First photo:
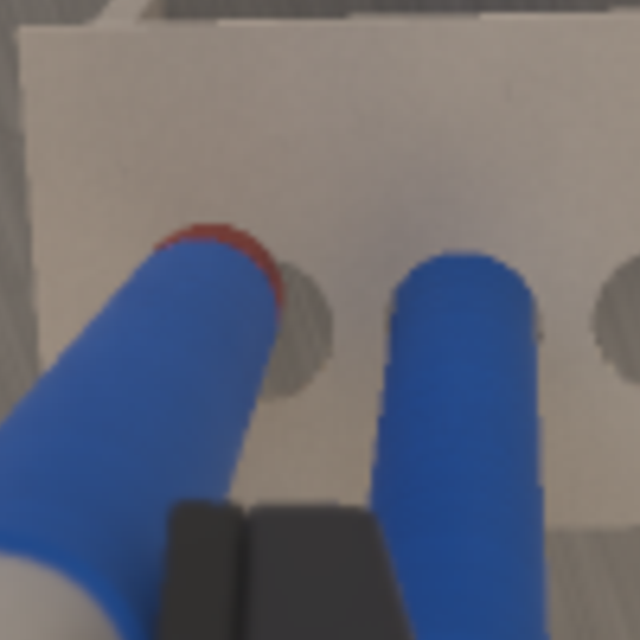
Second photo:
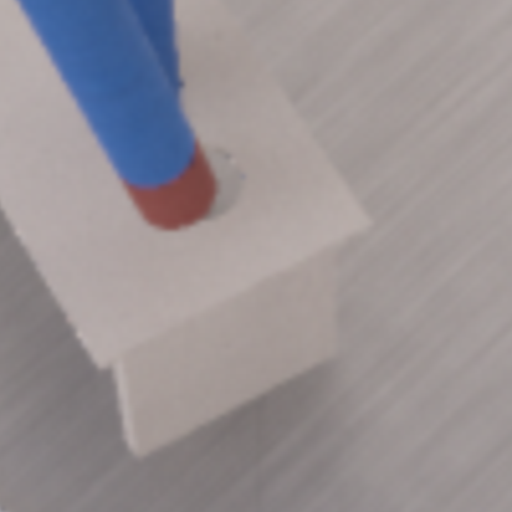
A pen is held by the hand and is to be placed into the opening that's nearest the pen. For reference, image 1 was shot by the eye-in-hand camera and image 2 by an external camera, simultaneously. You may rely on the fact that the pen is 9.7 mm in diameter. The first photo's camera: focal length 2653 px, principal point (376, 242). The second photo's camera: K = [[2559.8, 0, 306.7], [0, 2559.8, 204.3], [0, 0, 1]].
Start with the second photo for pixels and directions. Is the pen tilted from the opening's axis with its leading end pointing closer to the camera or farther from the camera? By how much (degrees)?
Farther, 2°
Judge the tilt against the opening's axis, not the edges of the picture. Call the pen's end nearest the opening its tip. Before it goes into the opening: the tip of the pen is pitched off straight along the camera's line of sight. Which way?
Away from the lens
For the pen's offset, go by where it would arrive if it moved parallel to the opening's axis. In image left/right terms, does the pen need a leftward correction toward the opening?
No
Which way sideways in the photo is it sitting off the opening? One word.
left
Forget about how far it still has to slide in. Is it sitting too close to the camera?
Yes
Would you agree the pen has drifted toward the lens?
Yes
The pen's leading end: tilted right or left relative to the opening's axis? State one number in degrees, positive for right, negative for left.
11
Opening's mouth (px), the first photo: (256, 330)
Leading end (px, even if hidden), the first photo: (211, 295)
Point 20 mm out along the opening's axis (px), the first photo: (227, 432)
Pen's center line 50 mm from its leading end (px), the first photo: (143, 416)
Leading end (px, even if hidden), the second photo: (177, 195)
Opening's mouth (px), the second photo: (198, 182)
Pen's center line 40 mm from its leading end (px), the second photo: (85, 23)
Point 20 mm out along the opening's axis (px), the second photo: (190, 93)
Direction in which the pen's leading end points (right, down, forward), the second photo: [0.19, 0.43, 0.89]
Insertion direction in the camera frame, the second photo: [0.00, 0.48, 0.88]
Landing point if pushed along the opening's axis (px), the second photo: (179, 212)
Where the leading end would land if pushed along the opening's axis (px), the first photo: (218, 276)
